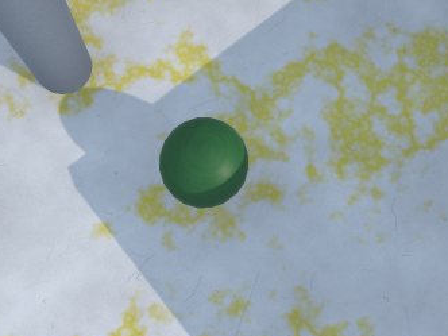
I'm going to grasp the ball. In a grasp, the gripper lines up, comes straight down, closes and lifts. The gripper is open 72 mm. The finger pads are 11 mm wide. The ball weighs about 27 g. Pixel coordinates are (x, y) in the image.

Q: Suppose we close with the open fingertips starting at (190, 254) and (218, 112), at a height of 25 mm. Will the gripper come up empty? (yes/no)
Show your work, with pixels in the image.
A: Way in: clear.
The fingers overlap it by 19 mm from their tips.
Width at the pads: 43 mm
Once gripped, the pads press on it about 10° from head-on.
Weight: about 27 g
Center of mass: (203, 163), 2 mm horizontally from the middle of where it's gripped
The pads can hold that.
Answer: no
